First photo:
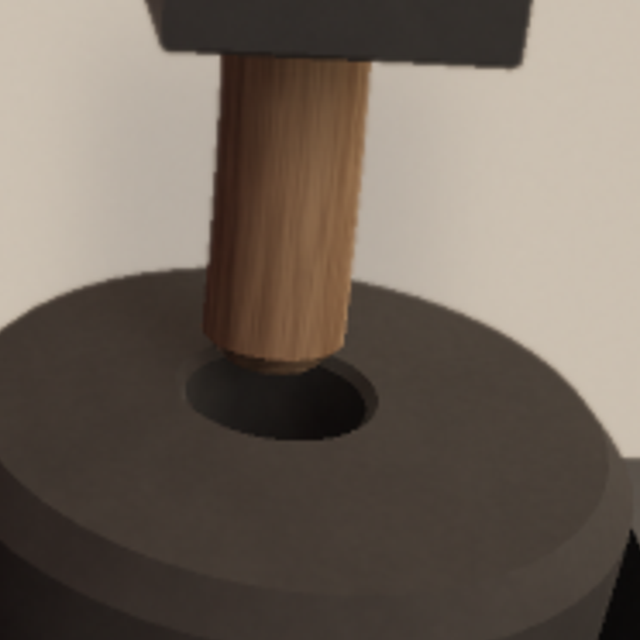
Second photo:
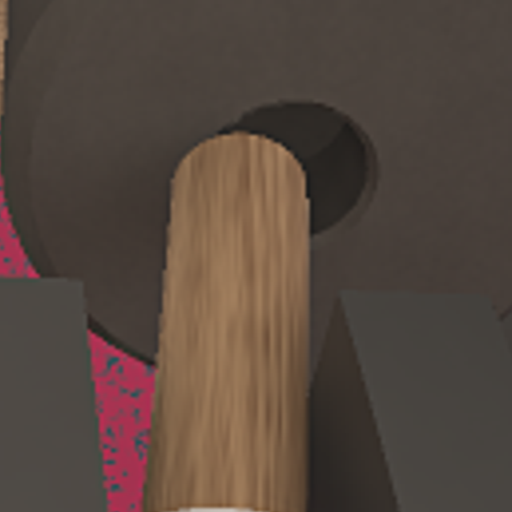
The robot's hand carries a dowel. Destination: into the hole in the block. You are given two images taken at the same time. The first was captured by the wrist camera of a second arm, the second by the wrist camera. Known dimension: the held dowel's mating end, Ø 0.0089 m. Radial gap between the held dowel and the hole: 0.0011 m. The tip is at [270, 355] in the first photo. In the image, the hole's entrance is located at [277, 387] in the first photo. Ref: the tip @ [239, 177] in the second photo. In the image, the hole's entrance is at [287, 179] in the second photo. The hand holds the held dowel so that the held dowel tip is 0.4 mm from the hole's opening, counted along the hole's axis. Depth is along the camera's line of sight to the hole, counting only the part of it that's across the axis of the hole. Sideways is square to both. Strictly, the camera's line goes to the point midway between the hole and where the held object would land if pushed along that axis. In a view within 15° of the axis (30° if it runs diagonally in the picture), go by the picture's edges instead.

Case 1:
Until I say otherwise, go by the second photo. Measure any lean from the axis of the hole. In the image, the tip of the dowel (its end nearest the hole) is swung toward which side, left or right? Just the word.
right
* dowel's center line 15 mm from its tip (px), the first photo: [292, 116]
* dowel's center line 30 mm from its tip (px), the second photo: [224, 500]
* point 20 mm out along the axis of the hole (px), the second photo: [317, 381]
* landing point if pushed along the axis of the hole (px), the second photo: [239, 173]
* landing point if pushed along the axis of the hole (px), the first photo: [269, 361]
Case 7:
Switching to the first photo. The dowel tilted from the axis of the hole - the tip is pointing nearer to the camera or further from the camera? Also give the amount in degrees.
nearer, 5°
